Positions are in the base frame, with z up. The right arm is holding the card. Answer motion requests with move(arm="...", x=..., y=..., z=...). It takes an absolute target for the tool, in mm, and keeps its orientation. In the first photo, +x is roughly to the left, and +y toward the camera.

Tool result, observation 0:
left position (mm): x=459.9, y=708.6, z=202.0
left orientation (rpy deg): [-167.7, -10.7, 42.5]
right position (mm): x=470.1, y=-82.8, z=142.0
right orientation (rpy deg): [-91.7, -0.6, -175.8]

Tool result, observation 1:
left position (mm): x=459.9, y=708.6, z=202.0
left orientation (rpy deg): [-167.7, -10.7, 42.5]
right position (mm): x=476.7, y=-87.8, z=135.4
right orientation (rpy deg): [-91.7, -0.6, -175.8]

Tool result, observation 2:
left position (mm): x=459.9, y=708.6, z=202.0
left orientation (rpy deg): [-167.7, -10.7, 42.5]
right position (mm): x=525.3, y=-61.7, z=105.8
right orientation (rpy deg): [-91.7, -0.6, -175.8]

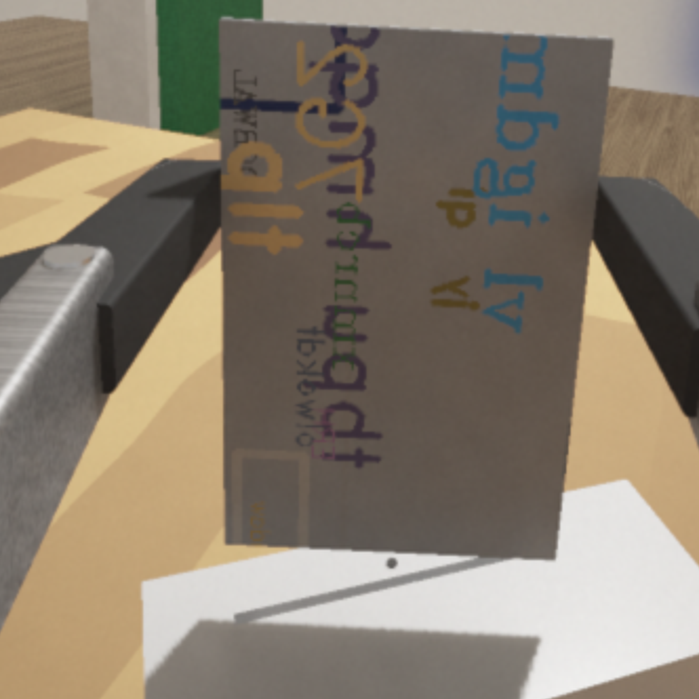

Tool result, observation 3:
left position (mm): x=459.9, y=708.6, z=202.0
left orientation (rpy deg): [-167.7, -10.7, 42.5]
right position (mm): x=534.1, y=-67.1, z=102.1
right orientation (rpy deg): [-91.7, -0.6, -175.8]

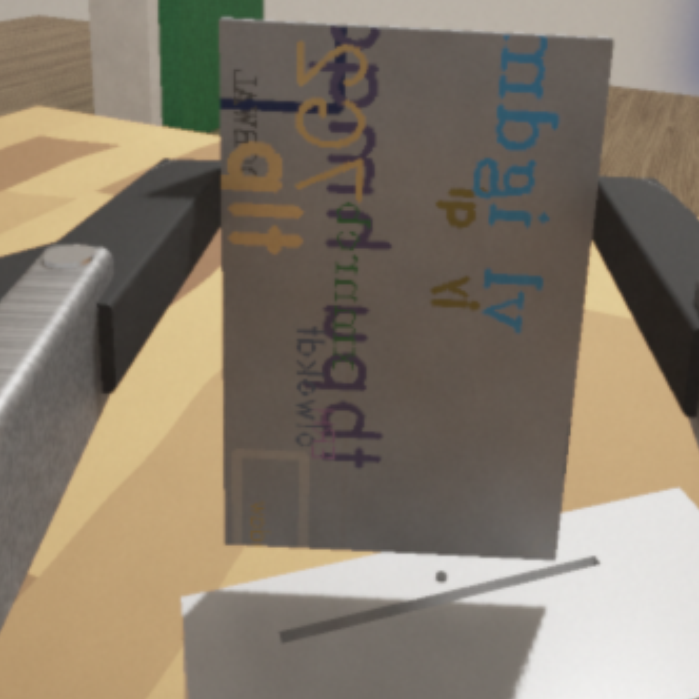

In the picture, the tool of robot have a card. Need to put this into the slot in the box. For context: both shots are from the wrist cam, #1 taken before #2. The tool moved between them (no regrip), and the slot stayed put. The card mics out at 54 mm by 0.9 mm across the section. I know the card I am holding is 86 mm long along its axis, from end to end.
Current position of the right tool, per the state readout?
x=534.1, y=-67.1, z=102.1

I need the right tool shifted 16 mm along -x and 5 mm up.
move(arm="right", x=518.1, y=-67.1, z=107.1)

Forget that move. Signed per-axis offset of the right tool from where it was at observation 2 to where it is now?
x=8.8, y=-5.4, z=-3.7
